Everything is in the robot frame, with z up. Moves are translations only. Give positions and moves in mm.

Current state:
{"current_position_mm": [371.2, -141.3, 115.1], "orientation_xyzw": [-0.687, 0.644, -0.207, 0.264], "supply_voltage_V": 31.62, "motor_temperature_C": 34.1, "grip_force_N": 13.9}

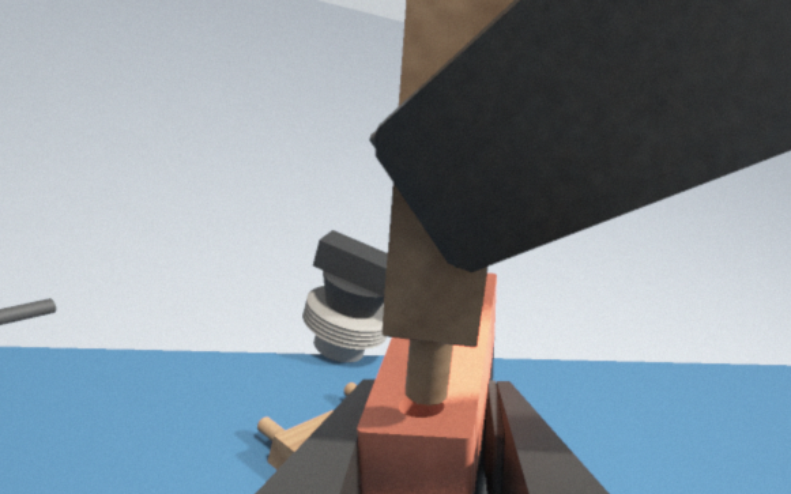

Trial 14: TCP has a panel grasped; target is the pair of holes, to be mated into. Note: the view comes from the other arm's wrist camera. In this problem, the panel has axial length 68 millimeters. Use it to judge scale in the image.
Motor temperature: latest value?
34.1 C
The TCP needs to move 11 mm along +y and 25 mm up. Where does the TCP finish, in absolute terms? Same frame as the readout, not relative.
[371.2, -130.3, 140.1]
